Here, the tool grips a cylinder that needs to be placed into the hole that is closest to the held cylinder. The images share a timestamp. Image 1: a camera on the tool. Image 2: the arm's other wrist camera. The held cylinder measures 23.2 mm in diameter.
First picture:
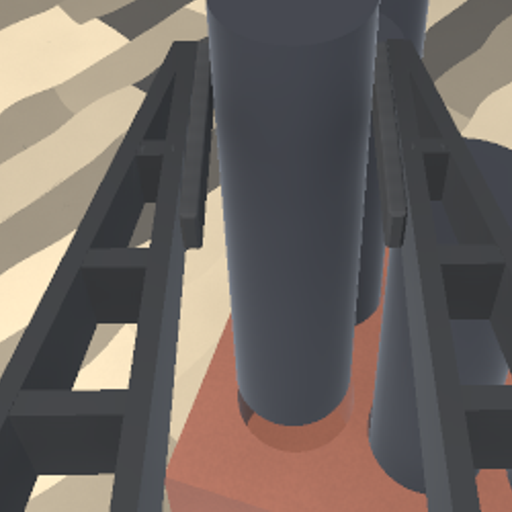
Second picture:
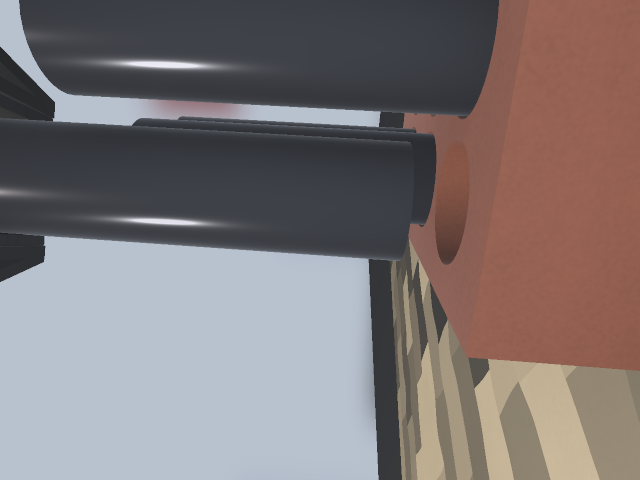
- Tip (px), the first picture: (293, 369)
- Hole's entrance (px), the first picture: (296, 393)
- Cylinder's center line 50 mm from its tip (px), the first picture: (293, 211)
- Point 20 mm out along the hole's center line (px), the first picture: (296, 340)
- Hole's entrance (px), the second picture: (449, 202)
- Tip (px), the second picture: (402, 202)
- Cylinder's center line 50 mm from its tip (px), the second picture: (153, 186)
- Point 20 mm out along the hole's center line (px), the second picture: (347, 196)
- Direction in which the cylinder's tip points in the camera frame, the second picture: [1.00, 0.07, -0.05]
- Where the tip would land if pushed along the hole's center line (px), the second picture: (449, 205)
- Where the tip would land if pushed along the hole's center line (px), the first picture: (293, 392)
